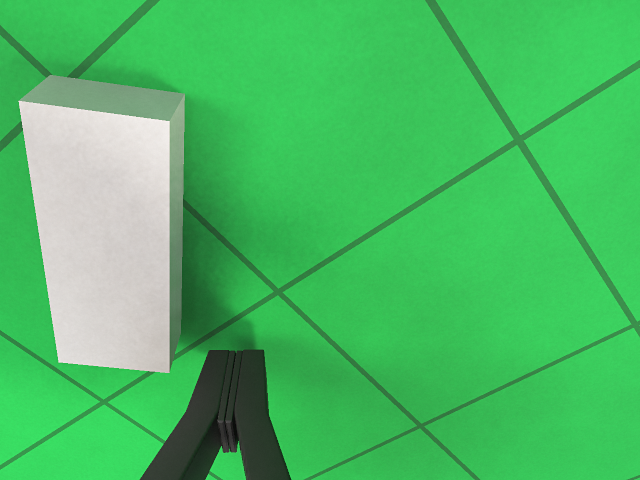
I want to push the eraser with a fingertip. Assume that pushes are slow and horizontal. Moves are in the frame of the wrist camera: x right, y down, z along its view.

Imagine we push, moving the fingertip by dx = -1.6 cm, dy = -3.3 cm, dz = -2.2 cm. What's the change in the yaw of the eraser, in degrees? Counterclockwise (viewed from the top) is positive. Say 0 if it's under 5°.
0
